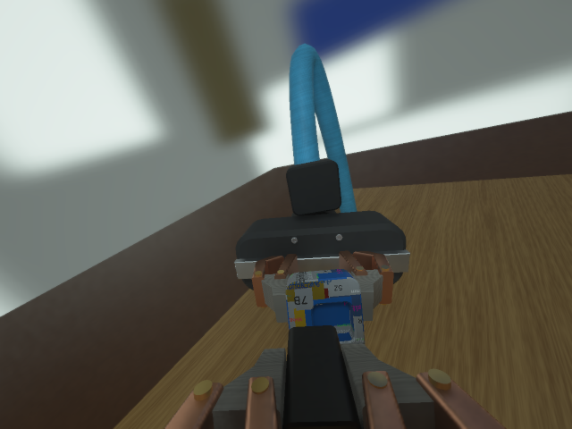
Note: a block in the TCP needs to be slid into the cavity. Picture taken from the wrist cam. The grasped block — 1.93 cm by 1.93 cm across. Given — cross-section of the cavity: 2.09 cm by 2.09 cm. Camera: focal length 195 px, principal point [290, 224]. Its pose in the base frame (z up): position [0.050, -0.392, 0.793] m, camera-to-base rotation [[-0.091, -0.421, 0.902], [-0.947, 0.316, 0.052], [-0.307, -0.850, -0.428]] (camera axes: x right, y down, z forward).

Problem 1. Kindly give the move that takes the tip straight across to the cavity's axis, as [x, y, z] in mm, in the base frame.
[-2.7, -10.7, -6.2]
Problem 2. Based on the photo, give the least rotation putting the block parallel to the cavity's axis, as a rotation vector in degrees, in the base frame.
[1, 10, 3]
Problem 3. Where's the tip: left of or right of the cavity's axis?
Left
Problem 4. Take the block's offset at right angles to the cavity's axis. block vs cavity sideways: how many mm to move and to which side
11.3 mm, right
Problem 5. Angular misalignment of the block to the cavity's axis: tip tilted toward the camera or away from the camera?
Toward
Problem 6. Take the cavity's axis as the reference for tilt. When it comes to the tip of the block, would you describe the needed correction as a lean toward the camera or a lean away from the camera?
Away
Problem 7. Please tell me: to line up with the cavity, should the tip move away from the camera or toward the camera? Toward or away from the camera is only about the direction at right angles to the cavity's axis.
Away
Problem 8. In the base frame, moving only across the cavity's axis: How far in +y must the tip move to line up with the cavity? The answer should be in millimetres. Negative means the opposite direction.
-10.7
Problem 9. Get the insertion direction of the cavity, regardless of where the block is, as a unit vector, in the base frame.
[0.92, 0.00, -0.40]
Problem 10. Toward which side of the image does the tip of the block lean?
Right
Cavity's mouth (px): [333, 323]
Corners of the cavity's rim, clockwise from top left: [311, 305], [352, 302], [355, 341], [315, 344]
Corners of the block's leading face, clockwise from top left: [289, 327], [334, 325], [336, 362], [293, 364]
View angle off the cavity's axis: 31°
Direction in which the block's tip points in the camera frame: [0.04, -0.22, 0.97]
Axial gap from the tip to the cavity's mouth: 21.9 mm
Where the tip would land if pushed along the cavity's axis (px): [310, 317]
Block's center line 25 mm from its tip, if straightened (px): [320, 403]
